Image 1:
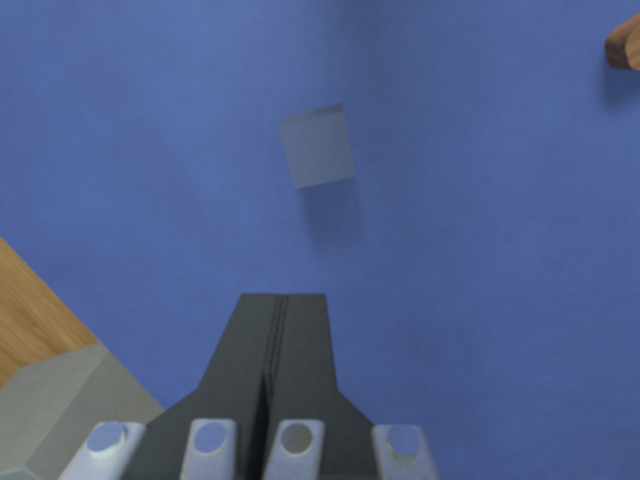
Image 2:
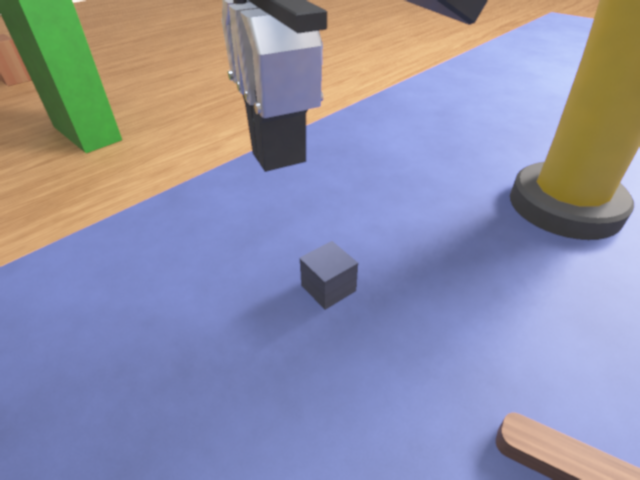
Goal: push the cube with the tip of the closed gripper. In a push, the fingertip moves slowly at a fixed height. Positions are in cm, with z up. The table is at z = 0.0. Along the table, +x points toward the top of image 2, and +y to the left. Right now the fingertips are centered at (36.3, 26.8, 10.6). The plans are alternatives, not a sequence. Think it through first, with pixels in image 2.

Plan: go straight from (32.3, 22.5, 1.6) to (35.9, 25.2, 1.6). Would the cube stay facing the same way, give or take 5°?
Center of mass: (328, 274)
Path: (358, 325) to (313, 281)
Looking along the push, its line passes 1.3 cm left of the center of mass.
Pushing on the left turns it clockwise.
Answer: No

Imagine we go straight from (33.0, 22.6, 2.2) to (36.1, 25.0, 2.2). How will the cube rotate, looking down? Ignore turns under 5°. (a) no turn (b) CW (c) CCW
Center of mass: (328, 274)
Path: (356, 309) to (317, 272)
Looking along the push, its line passes 0.9 cm left of the center of mass.
Pushing on the left turns it clockwise.
Answer: b

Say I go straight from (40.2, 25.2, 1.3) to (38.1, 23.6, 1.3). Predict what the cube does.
Center of mass: (328, 274)
Path: (314, 240) to (336, 259)
Looking along the push, its line passes 1.3 cm left of the center of mass.
Pushing on the left turns it clockwise.
Answer: It slides, and turns clockwise by about 25° (seen from above).

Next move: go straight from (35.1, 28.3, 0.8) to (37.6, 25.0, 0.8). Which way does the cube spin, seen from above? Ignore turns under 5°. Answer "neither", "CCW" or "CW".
Center of mass: (328, 274)
Path: (266, 297) to (316, 270)
Looking along the push, its line passes 1.2 cm left of the center of mass.
Pushing on the left turns it clockwise.
Answer: CW

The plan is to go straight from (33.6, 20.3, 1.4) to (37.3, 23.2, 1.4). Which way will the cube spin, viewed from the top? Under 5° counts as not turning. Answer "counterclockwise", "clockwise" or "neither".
Center of mass: (328, 274)
Path: (392, 309) to (343, 266)
Looking along the push, its line passes 1.2 cm right of the center of mass.
Pushing on the right turns it counterclockwise.
Answer: counterclockwise
